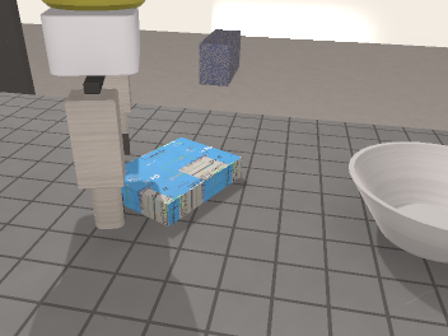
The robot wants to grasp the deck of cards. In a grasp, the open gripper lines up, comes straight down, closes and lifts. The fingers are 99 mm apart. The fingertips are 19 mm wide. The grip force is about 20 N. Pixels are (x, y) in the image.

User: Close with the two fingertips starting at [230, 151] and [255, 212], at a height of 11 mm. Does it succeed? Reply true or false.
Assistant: false
